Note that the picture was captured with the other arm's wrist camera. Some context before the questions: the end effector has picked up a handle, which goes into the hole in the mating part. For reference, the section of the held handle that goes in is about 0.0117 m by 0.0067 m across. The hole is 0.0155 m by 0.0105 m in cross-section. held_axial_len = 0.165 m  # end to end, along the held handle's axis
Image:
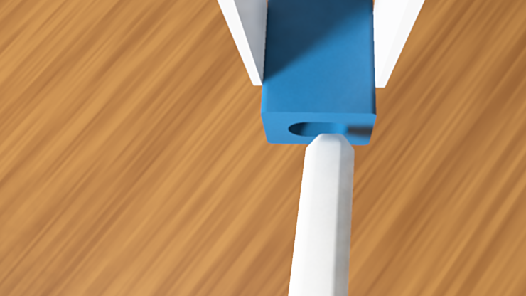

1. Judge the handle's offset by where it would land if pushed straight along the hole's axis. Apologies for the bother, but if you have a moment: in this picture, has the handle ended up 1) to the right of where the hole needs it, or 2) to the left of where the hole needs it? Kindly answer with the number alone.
1

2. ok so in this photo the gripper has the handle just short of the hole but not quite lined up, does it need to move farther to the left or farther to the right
farther to the left

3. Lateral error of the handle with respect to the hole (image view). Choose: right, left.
Right

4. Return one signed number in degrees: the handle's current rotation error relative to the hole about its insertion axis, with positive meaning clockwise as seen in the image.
-8

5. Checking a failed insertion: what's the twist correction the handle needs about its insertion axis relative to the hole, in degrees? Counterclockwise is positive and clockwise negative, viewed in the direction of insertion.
-8°

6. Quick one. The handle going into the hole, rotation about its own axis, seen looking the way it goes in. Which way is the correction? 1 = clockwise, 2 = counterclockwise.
1

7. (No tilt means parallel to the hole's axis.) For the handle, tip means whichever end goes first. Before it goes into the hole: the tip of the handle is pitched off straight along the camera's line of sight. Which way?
Away from the lens

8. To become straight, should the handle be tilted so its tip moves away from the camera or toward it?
It should be tilted so its tip moves toward the camera.

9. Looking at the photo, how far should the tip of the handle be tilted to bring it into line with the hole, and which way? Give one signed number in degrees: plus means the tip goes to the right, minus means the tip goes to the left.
-4°

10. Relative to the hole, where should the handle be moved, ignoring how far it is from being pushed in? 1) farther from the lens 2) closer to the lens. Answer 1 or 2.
1
